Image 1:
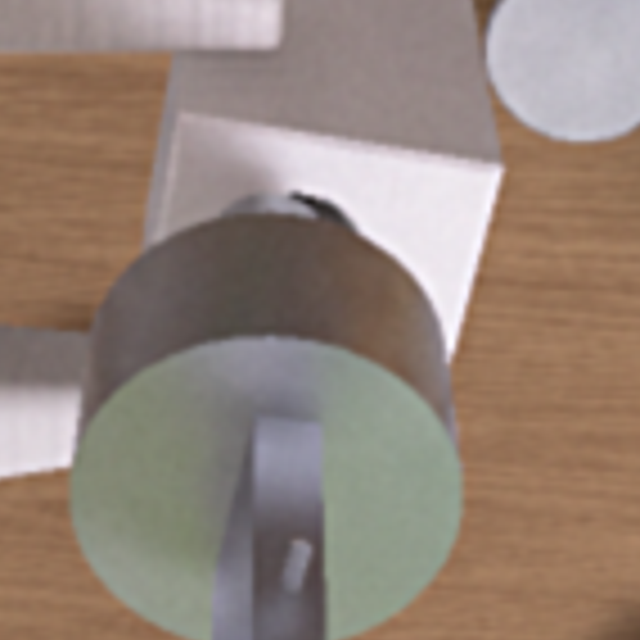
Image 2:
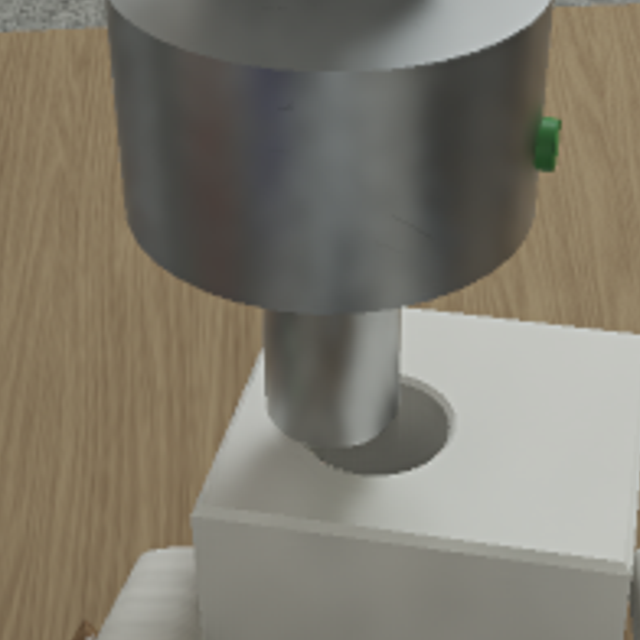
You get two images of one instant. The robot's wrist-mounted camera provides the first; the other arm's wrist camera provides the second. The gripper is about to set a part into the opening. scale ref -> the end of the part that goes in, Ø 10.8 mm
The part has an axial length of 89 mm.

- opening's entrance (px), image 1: (295, 254)
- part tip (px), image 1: (267, 242)
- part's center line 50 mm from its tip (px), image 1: (265, 602)
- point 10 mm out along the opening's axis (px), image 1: (295, 311)
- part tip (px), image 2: (332, 406)
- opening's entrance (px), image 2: (376, 421)
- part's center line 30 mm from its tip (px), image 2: (331, 78)
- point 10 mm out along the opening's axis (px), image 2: (376, 327)
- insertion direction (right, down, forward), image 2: [-0.02, 0.82, 0.57]
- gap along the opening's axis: 3.8 mm
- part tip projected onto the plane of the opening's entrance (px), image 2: (333, 441)
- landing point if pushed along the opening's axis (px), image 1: (268, 221)

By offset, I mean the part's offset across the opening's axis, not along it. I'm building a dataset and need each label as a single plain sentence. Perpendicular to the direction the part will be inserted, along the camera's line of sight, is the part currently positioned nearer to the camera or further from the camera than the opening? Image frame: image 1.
It is positioned nearer to the camera.

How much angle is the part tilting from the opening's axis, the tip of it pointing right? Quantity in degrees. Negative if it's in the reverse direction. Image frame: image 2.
-1
